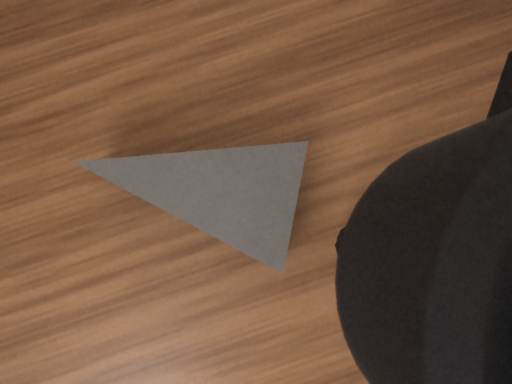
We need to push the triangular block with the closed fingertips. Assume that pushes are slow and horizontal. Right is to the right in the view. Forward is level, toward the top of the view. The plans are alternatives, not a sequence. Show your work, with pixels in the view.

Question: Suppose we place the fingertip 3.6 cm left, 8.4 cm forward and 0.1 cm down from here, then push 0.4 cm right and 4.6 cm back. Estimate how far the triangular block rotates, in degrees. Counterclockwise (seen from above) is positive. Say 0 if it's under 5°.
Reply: Center of mass: (224, 193)
Path: (281, 108) to (288, 178)
Looking along the push, its line passes 4.0 cm left of the center of mass.
Pushing on the left turns it clockwise.
Answer: -23

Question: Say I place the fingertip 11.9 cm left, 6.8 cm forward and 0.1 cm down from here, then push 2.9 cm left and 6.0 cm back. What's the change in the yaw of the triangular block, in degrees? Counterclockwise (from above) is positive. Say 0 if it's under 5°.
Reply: Center of mass: (224, 193)
Path: (152, 131) to (103, 226)
Looking along the push, its line passes 6.0 cm right of the center of mass.
Pushing on the right turns it counterclockwise.
Answer: 29

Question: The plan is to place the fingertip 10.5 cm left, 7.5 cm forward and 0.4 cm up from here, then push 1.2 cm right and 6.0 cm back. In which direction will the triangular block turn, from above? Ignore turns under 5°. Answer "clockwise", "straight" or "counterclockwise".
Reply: Center of mass: (224, 193)
Path: (172, 117) to (189, 214)
Looking along the push, its line passes 2.3 cm right of the center of mass.
Pushing on the right turns it counterclockwise.
Answer: counterclockwise

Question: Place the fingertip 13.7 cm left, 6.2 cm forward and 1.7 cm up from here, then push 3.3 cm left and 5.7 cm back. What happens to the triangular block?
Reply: Center of mass: (224, 193)
Path: (109, 133) to (47, 233)
Looking along the push, its line passes 7.3 cm right of the center of mass.
Pushing on the right turns it counterclockwise.
Answer: It slides, and turns counterclockwise by about 15° (seen from above).

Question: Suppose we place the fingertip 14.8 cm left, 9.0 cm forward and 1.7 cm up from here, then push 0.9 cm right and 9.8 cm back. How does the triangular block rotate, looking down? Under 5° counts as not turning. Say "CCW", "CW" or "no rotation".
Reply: Center of mass: (224, 193)
Path: (92, 86) to (101, 256)
Looking along the push, its line passes 7.1 cm right of the center of mass.
Pushing on the right turns it counterclockwise.
Answer: CCW

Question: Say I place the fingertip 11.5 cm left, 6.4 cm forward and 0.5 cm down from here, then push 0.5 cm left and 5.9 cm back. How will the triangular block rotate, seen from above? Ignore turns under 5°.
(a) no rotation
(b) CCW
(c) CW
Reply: Center of mass: (224, 193)
Path: (161, 139) to (150, 230)
Looking along the push, its line passes 4.6 cm right of the center of mass.
Pushing on the right turns it counterclockwise.
Answer: b
